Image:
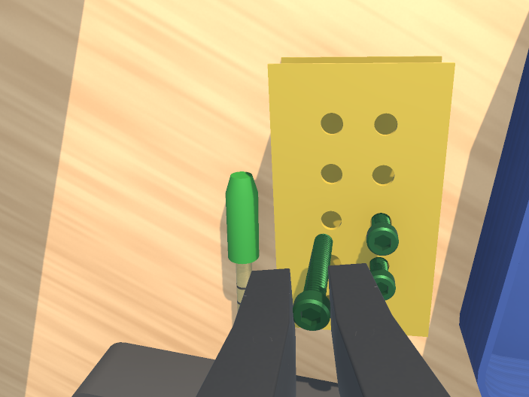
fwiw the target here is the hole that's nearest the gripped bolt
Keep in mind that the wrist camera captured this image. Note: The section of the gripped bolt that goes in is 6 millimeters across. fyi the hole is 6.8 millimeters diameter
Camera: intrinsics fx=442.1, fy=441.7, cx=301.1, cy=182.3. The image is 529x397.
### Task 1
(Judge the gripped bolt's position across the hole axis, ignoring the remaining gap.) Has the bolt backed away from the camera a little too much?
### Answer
Yes
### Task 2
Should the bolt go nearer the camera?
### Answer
Yes
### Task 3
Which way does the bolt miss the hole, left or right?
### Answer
left
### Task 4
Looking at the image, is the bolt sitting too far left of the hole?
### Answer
Yes
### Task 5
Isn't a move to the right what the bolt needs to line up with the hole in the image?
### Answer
Yes
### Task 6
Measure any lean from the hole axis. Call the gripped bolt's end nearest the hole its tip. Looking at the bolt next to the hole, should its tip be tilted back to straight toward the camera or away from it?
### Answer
Its tip should be tilted back away from the camera.
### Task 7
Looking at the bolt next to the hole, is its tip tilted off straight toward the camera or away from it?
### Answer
Its tip is tilted off toward the camera.
